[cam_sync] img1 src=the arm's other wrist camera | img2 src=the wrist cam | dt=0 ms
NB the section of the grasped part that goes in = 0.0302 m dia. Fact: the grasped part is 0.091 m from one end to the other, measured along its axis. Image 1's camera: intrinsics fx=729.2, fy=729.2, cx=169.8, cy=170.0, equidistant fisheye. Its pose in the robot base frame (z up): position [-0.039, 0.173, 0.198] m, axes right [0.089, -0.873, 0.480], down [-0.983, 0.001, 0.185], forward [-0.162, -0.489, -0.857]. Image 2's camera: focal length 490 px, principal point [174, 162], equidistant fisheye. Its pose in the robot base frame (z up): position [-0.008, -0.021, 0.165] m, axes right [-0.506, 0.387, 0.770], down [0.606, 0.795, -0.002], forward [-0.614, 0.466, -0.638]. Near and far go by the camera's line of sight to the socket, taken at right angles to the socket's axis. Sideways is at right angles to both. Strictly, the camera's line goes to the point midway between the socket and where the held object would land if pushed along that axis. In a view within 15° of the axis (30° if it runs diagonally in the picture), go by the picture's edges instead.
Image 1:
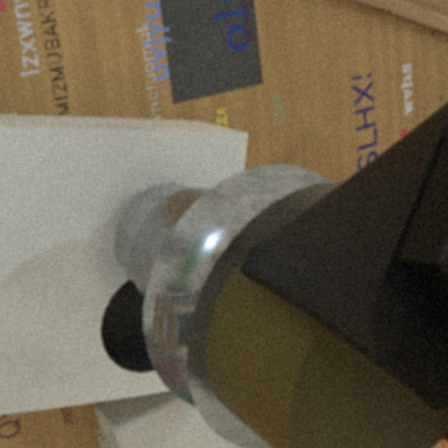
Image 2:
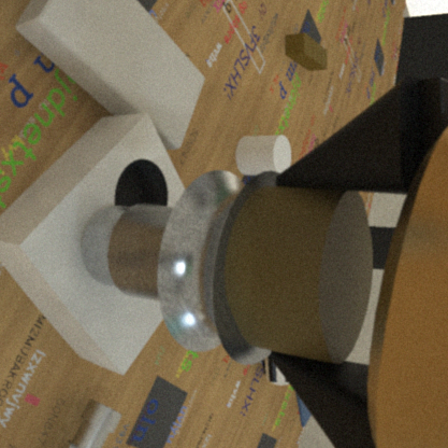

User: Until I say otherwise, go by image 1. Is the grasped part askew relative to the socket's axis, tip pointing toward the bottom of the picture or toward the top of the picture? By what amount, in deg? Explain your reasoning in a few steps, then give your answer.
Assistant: Tip at [163, 235]
50 mm back along its center line: [268, 298]
If it were straight, that would be at [272, 295]
The difference has a component of 4.4 px toward the bottom of the picture
At about 4.62 px/mm, that's 4.4 / 4.62 = 1.0 mm
Its tail end leans asin(1.0 / 50) = 1° that way, so its tip points toward the top of the picture
Answer: up, 1 degree

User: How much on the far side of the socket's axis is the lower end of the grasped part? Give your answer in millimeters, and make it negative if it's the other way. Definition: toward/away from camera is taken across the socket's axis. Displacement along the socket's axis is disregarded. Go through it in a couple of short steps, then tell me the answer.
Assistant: Image 1: tip at [163, 235], socket at [152, 322]
Image 2: tip at [110, 245], socket at [142, 198]
Let g be the gap along the axis, d the offset away from image 1's camera, and s the offset downward in image 1
s ≈ -21.8 mm
In image 1 it looks -12.2 mm out along the axis: 0.58 g + 0.81 d + 0.07 s = -12.2
In image 2 it looks -11.0 mm out along the axis: 0.73 g - 0.11 d + 0.68 s = -11.0
Solving: g = 2.9 mm, d = -15.3 mm
Answer: -15.3

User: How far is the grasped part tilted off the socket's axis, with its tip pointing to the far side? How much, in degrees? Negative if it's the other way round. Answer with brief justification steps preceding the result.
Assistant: If it were straight, the grasped part would be seen about 33° from end-on
It's seen about 32° from end-on
Its tail end leans 33 - 32 = 1° to the near side, so its tip points to the far side
Answer: 1
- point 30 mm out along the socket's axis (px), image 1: [206, 364]
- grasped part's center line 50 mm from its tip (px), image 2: [223, 262]
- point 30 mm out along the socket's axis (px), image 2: [202, 201]
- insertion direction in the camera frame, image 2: [-0.77, 0.00, 0.64]
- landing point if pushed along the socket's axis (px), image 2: [105, 244]
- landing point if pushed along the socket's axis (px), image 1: [158, 232]

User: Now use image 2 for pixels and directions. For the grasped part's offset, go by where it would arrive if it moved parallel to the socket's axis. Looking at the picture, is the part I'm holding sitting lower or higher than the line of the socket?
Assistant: lower
